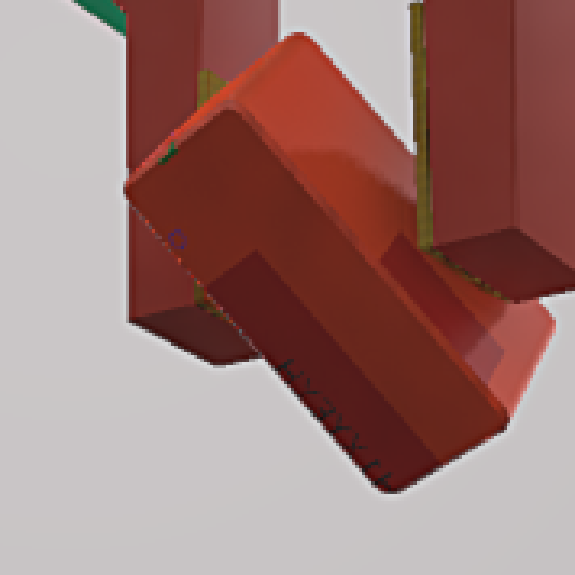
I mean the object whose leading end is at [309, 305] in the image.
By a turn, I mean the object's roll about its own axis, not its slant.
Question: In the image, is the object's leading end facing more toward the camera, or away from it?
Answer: Toward
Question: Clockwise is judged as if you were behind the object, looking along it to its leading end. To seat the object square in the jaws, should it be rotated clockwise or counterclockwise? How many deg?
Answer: 19° counterclockwise
